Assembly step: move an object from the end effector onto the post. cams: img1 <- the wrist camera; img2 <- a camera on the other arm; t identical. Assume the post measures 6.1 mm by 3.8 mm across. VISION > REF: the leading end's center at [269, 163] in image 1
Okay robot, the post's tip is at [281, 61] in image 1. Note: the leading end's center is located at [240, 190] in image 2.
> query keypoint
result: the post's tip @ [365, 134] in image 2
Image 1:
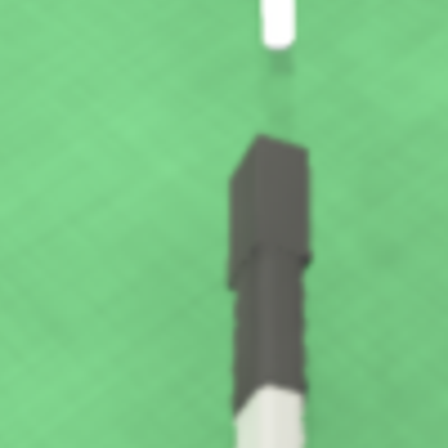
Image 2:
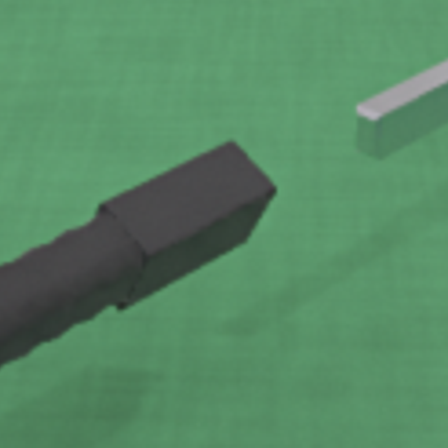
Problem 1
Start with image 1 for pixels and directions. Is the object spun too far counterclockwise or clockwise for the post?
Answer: Clockwise
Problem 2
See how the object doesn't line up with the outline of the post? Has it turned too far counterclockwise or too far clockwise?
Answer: clockwise
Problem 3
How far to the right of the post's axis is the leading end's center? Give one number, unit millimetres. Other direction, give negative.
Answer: -2.1
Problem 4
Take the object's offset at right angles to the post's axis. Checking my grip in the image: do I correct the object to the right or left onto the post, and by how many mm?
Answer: Right, 2.1 mm
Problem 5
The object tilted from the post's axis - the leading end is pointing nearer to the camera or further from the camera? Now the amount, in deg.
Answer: Nearer, 0.4 degrees
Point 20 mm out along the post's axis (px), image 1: [284, 159]
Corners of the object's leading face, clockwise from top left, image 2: [233, 136], [280, 187], [246, 243], [201, 193]
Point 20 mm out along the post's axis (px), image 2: [254, 193]
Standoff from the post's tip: 19.9 mm
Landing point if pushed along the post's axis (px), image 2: [351, 132]
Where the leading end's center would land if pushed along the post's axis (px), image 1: [266, 64]
